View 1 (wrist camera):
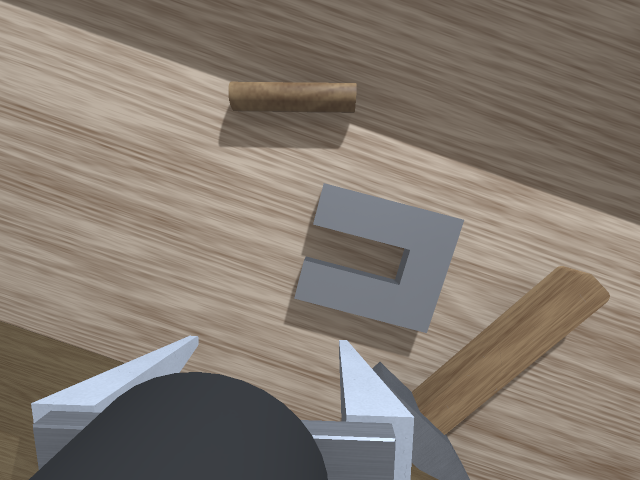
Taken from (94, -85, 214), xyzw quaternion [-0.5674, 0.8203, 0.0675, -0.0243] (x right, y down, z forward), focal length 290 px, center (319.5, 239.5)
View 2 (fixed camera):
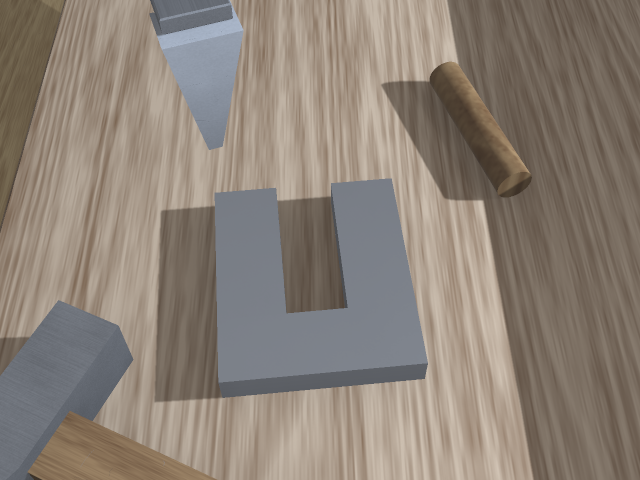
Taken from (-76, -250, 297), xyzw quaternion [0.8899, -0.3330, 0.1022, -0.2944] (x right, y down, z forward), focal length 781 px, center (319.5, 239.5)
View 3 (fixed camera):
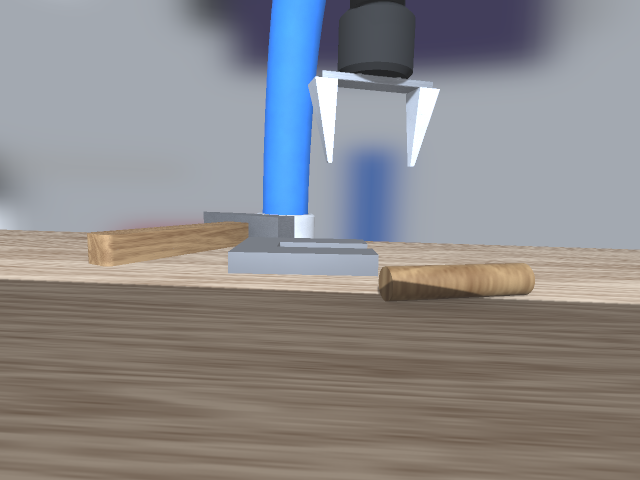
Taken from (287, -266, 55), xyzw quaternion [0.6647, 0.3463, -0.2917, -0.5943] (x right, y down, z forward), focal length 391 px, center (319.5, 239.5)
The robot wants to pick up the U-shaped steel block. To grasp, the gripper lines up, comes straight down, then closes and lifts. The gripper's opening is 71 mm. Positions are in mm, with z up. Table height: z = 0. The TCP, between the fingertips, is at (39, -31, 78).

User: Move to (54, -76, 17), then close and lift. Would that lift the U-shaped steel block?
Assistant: No.

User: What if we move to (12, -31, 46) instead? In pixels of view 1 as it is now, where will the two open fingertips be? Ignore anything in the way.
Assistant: (239, 352) and (352, 356)

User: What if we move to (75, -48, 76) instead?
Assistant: (201, 263) and (345, 265)

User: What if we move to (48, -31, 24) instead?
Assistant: (228, 290) and (331, 292)

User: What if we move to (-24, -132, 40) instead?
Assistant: (409, 348) and (524, 352)

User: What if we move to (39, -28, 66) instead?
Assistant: (203, 331) and (333, 334)

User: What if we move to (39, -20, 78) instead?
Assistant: (178, 347) and (318, 351)
